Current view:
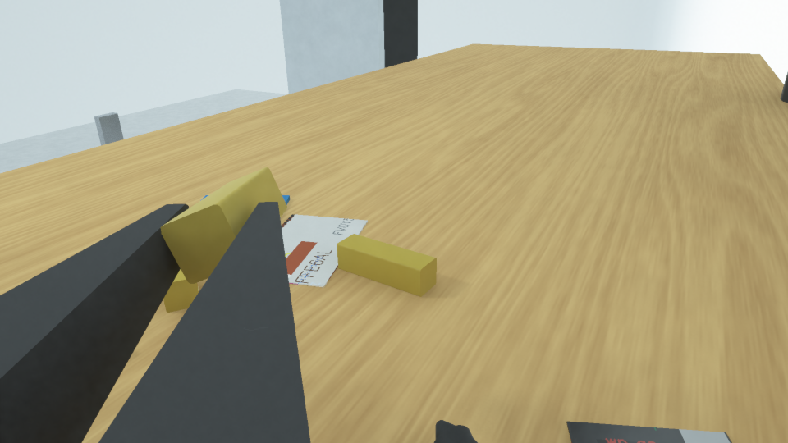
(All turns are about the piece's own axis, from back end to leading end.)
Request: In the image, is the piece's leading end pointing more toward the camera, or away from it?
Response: away
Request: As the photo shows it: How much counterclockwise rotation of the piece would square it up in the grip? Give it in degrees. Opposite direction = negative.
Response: -20.9
